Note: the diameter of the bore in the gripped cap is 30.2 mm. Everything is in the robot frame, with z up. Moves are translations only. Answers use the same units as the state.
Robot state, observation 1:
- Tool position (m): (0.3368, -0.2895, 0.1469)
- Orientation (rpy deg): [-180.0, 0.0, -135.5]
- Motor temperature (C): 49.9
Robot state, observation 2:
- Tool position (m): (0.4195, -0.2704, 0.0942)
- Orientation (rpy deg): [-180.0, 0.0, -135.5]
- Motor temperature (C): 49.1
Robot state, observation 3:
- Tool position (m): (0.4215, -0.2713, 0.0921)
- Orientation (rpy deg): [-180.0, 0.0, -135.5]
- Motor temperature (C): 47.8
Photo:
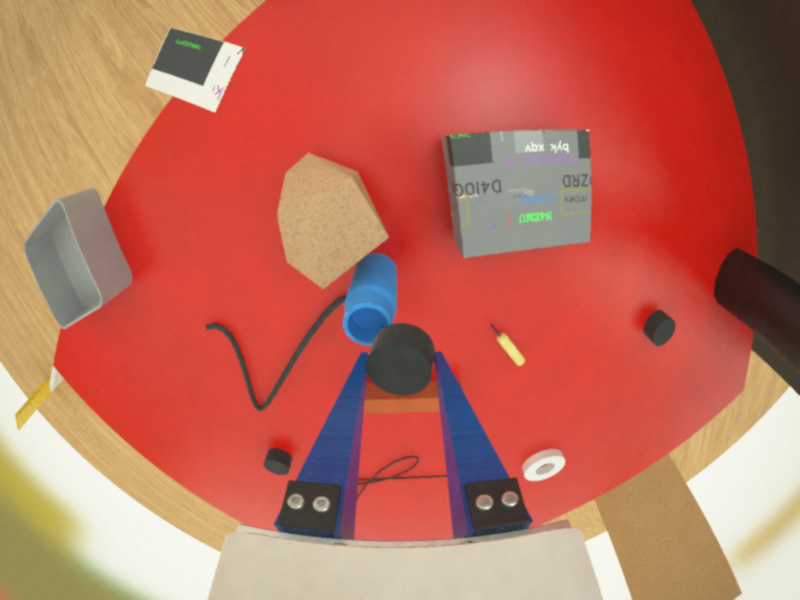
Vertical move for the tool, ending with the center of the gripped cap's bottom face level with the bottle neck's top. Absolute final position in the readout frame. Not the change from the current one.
(0.4215, -0.2713, 0.0831)
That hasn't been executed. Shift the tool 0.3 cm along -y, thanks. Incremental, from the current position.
(0.0000, -0.0030, 0.0000)
